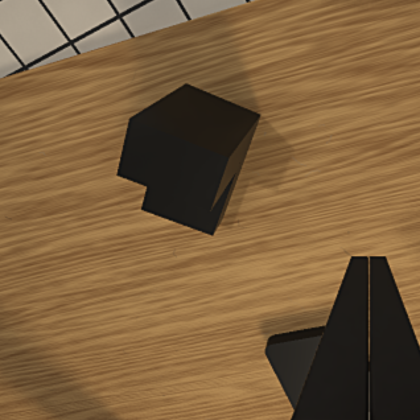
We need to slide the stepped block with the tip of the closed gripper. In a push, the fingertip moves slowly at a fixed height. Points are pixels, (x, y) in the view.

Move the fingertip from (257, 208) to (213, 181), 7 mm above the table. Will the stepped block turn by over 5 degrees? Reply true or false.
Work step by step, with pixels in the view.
In the view, it goes mostly left.
The center of mass is at (195, 156). Projected to the push's height, it's at (206, 145).
The push's line passes below the center of mass.
Pushing left, below the center of mass, turns it clockwise.
Answer: true
